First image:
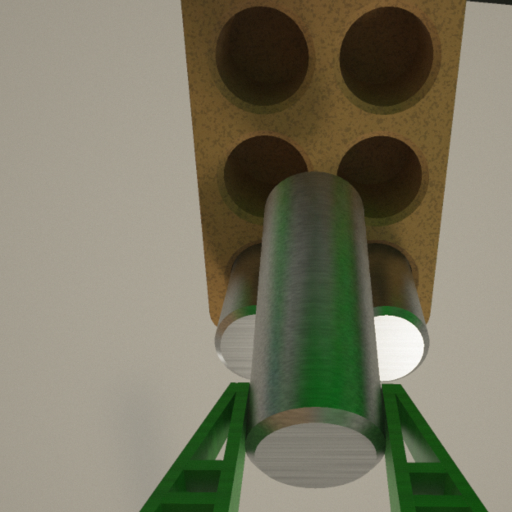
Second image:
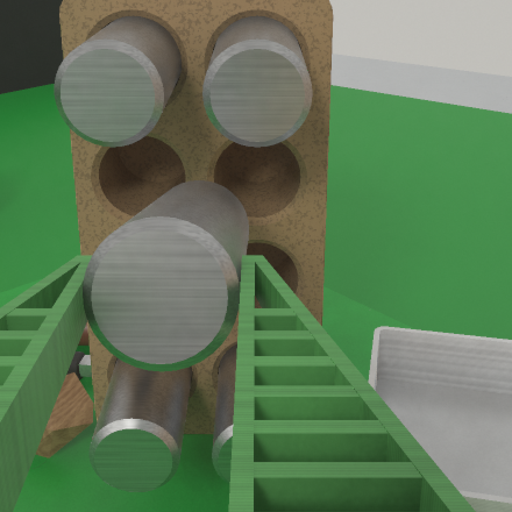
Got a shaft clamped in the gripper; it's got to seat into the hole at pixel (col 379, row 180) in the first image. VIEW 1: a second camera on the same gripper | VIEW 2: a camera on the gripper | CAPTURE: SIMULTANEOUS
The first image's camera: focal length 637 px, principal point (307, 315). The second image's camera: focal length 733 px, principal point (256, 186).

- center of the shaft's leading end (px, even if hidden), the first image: (314, 209)
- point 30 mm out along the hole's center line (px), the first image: (388, 217)
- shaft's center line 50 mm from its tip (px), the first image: (314, 349)
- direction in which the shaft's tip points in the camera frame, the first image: [0.00, -0.72, 0.70]
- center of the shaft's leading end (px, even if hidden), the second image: (200, 228)
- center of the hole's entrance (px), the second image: (141, 179)
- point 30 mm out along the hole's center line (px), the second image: (124, 216)
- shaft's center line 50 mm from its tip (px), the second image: (178, 265)
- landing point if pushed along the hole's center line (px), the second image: (207, 187)
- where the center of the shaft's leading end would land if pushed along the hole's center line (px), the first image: (314, 171)
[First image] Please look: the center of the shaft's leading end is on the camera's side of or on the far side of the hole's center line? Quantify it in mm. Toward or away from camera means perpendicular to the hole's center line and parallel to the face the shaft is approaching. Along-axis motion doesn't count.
camera's side, 5.7 mm
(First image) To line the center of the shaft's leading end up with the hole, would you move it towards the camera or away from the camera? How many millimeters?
away, 5.7 mm
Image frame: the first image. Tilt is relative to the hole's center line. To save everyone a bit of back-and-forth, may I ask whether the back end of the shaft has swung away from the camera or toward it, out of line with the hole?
Away
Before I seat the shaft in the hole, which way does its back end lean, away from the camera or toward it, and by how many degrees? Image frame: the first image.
Away from the camera, by 15 degrees.
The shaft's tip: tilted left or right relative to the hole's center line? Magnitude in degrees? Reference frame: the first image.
right, 1°
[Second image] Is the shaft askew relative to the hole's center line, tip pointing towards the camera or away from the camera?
away
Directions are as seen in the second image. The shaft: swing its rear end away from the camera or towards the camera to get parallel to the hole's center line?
away
